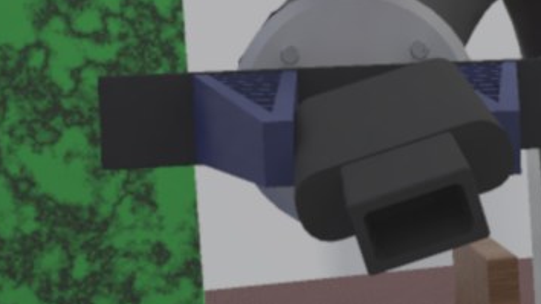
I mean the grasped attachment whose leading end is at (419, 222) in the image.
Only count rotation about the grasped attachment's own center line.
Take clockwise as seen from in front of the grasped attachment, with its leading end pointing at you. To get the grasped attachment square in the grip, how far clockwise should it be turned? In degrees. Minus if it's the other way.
15.8
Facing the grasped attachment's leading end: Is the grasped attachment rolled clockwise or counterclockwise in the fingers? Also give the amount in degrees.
15.8° counterclockwise
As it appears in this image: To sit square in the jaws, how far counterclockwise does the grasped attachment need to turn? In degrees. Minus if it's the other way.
-15.8
